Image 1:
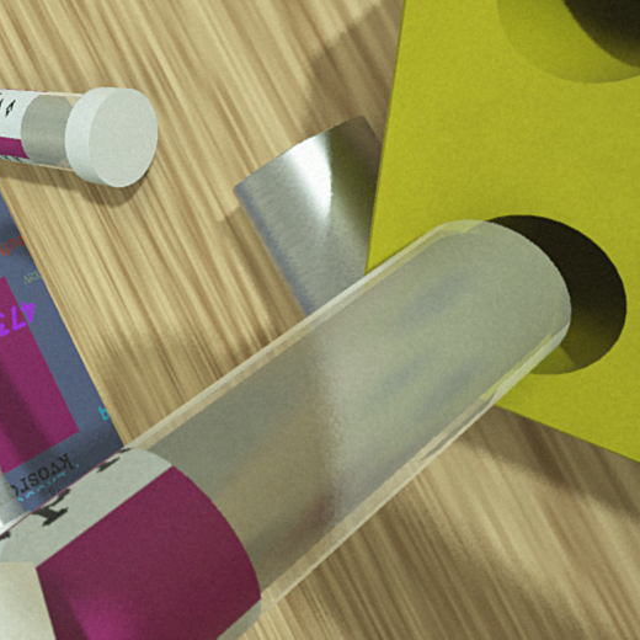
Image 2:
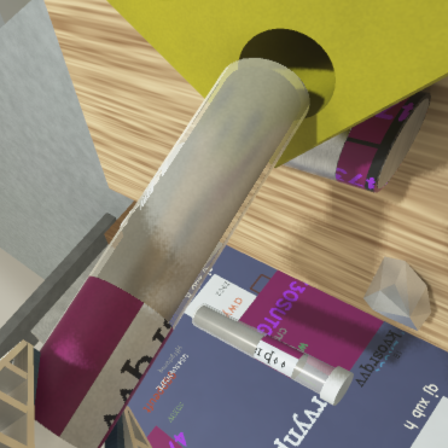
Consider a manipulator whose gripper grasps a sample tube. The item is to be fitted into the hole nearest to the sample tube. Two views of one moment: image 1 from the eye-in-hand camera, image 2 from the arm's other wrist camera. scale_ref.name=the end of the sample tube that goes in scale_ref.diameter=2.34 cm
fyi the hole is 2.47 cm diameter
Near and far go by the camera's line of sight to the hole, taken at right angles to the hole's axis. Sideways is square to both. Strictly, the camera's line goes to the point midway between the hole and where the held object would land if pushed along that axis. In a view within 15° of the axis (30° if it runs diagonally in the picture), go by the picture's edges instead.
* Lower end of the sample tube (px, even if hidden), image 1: (487, 290)
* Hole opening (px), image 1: (526, 296)
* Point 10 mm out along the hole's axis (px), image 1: (494, 319)
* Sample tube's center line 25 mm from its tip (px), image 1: (385, 371)
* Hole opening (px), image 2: (283, 77)
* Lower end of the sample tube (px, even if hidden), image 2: (263, 93)
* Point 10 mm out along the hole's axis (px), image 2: (259, 104)
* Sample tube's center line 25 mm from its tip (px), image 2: (213, 171)
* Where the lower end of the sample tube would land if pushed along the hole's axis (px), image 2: (270, 85)
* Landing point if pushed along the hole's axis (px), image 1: (496, 283)

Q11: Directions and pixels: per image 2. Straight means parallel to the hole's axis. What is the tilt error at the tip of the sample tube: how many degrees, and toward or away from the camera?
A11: 4° toward the camera

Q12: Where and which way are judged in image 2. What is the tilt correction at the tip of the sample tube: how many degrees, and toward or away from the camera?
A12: 4° away from the camera

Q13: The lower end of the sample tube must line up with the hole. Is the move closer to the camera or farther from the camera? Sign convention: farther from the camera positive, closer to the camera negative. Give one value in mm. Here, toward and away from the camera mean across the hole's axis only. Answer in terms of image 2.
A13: -4.2

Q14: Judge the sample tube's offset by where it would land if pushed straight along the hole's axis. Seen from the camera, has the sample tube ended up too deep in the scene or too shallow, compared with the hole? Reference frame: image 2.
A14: Too deep

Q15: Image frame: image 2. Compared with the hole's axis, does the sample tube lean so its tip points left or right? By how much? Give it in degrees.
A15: 8° left
